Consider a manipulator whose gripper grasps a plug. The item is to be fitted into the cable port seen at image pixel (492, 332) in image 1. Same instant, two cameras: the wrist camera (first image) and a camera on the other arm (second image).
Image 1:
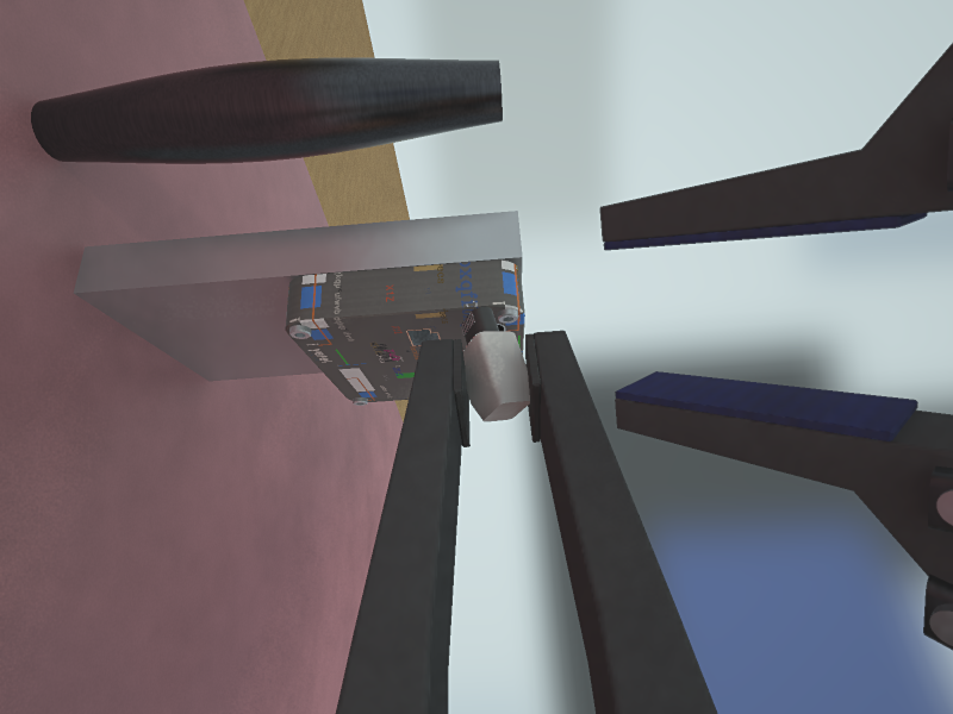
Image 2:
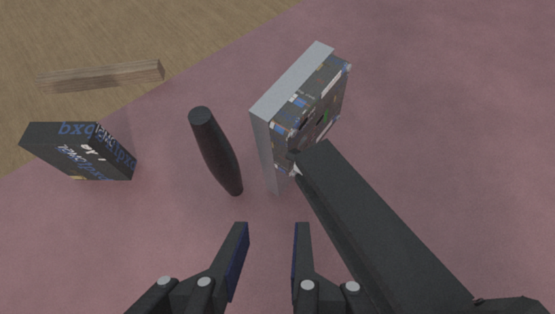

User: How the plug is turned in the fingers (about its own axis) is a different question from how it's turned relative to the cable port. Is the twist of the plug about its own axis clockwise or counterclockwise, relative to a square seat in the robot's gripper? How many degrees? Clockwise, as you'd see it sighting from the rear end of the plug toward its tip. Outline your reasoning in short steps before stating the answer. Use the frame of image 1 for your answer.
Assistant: Across its tip, its midline runs from (465, 317) to (486, 317)
Square in the fingers, that would run from (464, 320) to (487, 314)
So it's rolled about 30° clockwise
Answer: clockwise, 30°
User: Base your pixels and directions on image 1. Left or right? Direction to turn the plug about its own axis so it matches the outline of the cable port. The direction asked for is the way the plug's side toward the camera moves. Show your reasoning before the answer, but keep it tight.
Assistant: Across its tip, its midline runs from (465, 317) to (486, 317)
Matched to the cable port, that would run from (464, 320) to (487, 314)
So it's rolled about 30° right
Answer: left
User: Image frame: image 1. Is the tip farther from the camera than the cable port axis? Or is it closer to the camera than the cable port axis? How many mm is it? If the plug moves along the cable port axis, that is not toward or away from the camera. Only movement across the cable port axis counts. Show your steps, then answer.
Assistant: Image 1: tip at (476, 317), cable port at (492, 332)
Image 2: tip at (290, 153), cable port at (303, 123)
Let g be the gap along the axis, d the offset away from image 1's camera, and s the offset to the right in image 1
s ≈ -4.7 mm
In image 1 it looks -4.6 mm out along the axis: 0.91 g + 0.41 d + 0.01 s = -4.6
In image 2 it looks 21.9 mm across the axis (down is positive): -0.85 d - 0.52 s = 21.9
Solving: g = 5.3 mm, d = -22.9 mm
Answer: closer, 22.9 mm
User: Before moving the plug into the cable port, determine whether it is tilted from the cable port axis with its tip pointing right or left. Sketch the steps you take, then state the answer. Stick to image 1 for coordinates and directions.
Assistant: Tip at (476, 317)
30 mm back along its center line: (506, 411)
If it were straight, that would be at (482, 417)
The difference has a component of 24.7 px right
At about 3.73 px/mm, that's 24.7 / 3.73 = 6.6 mm
Its rear end leans asin(6.6 / 30) = 13° that way, so its tip points left
Answer: left
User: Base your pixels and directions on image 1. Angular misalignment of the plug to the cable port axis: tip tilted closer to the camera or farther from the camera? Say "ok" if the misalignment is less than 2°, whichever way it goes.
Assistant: farther
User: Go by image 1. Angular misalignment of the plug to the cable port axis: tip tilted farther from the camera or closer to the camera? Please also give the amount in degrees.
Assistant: farther, 3°
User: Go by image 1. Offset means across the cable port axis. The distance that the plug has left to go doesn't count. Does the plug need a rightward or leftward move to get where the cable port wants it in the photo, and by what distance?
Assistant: Rightward, 4.7 mm
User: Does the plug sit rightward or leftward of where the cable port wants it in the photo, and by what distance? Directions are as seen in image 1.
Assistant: Leftward, 4.7 mm
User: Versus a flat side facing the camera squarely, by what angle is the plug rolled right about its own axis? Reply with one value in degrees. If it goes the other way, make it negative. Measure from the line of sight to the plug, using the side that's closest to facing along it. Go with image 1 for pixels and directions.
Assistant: 35
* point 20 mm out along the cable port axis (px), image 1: (496, 389)
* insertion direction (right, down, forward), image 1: [-0.06, -0.93, 0.38]
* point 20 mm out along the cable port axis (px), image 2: (326, 137)
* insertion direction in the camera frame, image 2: [-0.80, -0.51, 0.33]
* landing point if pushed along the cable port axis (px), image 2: (284, 149)
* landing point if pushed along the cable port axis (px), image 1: (475, 301)
